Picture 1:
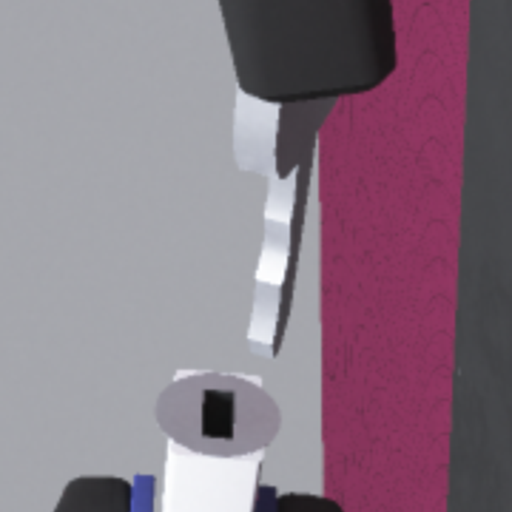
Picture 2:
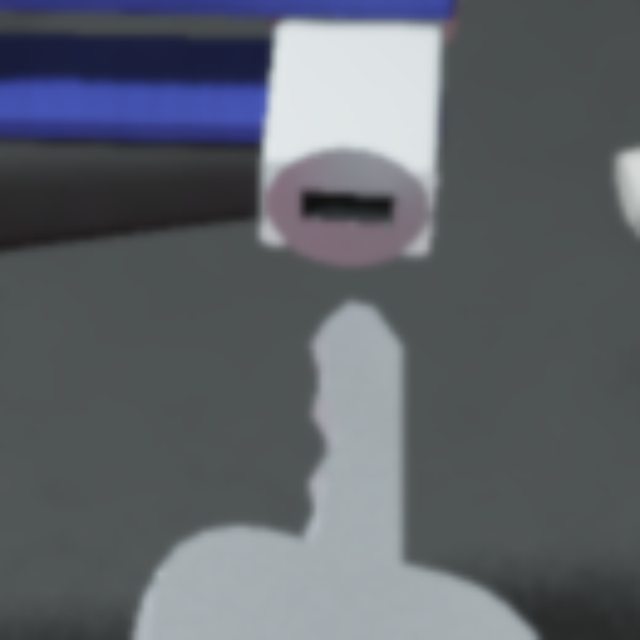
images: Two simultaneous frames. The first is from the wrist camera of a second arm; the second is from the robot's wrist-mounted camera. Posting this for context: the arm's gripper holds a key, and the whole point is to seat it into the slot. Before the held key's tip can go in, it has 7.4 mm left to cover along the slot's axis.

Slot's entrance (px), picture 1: (218, 414)
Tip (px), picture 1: (265, 350)
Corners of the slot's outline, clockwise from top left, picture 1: (203, 389), (234, 391), (233, 439), (201, 437)
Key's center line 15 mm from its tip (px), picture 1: (284, 215)
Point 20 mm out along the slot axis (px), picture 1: (239, 244)
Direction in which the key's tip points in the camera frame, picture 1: [-0.07, 0.82, 0.57]
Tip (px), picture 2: (355, 315)
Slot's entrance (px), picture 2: (347, 207)
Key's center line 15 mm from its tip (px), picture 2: (352, 472)
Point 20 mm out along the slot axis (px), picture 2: (332, 409)
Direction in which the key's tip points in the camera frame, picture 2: [0.04, -0.75, 0.66]
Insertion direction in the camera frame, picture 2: [0.07, -0.75, 0.66]
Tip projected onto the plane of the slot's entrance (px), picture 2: (360, 244)
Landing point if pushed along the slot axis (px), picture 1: (256, 409)
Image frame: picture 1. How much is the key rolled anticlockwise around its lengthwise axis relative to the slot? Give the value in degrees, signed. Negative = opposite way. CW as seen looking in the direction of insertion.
-18.2
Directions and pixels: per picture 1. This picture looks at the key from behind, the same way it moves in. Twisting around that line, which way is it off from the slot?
Clockwise.
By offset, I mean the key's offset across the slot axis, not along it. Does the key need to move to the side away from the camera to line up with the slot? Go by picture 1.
No
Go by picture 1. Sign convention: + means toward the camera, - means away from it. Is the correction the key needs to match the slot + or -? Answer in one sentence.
The correction is +.
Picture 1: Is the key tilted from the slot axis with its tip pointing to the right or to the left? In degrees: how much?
0.3° right
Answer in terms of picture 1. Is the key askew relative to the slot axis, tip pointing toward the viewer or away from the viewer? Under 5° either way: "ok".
ok
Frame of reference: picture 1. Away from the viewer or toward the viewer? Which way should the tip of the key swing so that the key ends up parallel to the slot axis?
Away
